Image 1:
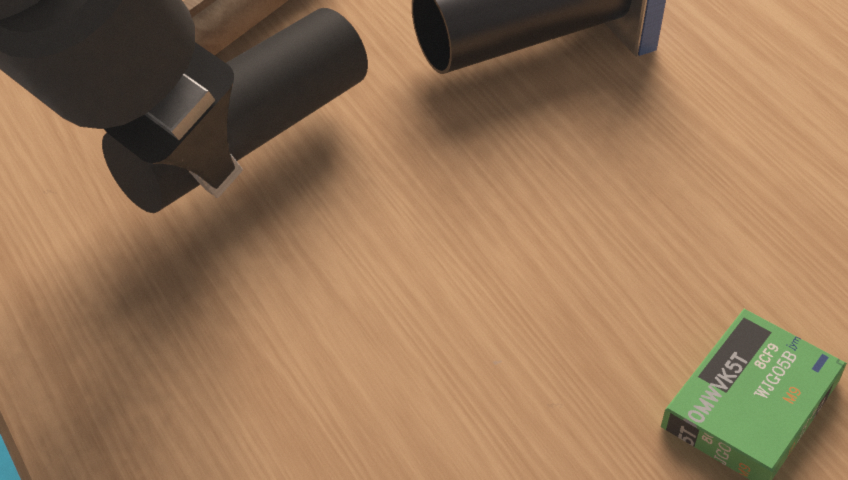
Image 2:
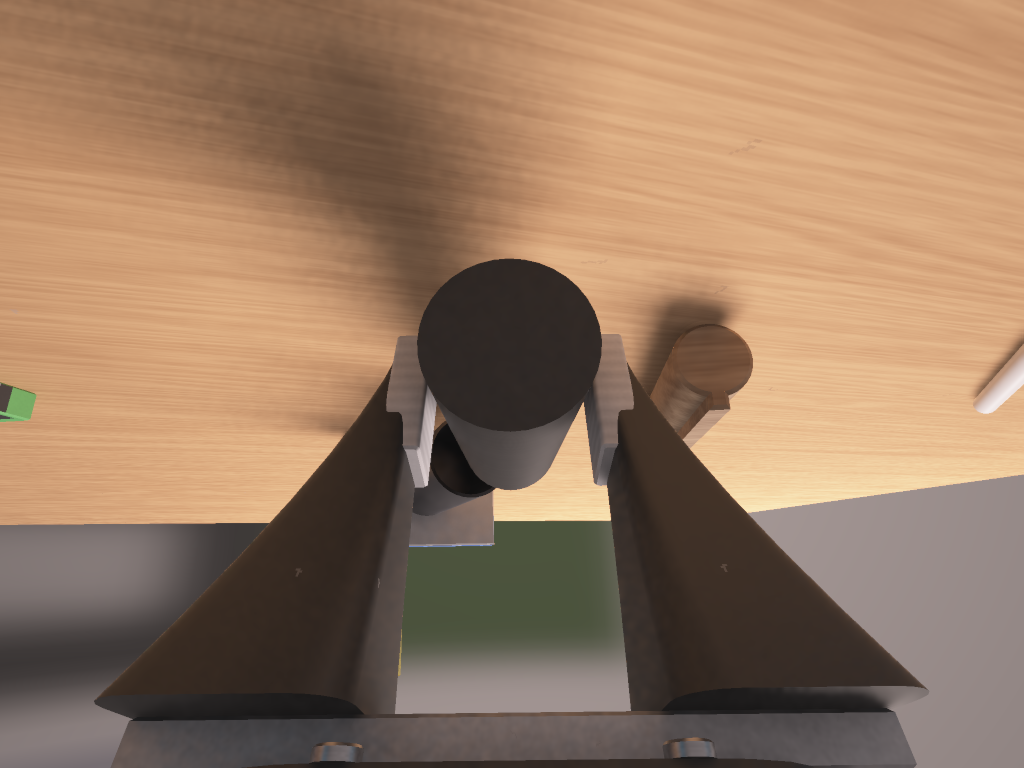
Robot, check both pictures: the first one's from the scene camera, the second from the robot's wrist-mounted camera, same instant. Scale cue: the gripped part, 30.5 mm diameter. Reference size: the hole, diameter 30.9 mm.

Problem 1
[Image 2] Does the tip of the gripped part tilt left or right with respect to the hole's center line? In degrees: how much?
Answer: 21 degrees right

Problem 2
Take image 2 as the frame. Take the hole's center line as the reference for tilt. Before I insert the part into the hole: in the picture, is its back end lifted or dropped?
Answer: Dropped

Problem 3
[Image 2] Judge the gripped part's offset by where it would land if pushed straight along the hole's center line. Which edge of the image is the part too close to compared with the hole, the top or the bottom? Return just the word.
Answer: bottom

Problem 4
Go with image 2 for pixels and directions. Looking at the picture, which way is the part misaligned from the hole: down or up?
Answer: Down

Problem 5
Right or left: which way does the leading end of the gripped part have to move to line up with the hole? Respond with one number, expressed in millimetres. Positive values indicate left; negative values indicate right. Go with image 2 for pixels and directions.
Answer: 3
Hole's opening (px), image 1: (431, 31)
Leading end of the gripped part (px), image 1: (338, 46)
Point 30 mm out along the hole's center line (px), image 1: (358, 53)
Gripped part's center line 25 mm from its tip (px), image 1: (288, 77)
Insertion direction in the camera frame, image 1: [0.89, -0.32, 0.31]
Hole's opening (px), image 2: (470, 454)
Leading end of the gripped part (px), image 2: (510, 443)
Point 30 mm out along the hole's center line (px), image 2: (495, 438)
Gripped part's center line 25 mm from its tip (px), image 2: (510, 428)
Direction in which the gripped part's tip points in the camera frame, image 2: [0.00, 0.29, 0.96]
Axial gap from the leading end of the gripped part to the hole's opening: 37 mm
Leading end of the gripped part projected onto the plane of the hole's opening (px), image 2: (477, 463)
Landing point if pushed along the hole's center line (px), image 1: (427, 19)

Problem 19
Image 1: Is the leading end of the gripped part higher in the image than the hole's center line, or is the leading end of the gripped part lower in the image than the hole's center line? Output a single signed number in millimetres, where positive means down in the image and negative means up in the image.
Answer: -4

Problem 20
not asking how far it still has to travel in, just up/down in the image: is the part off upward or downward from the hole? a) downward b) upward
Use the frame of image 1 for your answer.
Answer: b

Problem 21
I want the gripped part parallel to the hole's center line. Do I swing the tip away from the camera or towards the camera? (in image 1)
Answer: Towards

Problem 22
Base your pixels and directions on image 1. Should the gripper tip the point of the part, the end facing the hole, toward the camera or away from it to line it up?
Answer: Toward the camera
